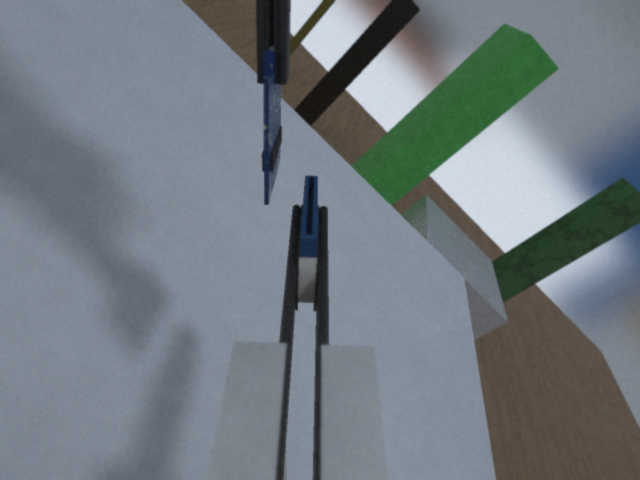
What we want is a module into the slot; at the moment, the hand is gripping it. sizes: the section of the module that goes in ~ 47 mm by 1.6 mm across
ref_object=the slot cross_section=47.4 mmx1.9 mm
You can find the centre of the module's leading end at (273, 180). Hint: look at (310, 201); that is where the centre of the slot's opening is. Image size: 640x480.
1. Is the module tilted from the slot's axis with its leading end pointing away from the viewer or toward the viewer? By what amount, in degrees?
1.4° toward
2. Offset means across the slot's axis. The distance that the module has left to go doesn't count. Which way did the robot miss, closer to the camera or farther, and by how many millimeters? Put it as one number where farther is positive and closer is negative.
+14.9 mm
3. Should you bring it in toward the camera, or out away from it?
In toward the camera
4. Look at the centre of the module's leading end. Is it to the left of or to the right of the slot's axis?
left
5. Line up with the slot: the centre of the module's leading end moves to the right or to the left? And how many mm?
13.3 mm right
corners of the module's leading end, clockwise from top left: (276, 160), (280, 161), (269, 204), (264, 204)
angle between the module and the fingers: 1.4°
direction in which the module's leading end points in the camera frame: [-0.05, 0.89, 0.45]
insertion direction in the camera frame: [-0.04, 0.88, 0.47]
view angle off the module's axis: 70.0°
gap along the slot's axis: 1.5 mm
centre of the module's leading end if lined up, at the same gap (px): (310, 197)
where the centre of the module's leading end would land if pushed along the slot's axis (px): (273, 184)
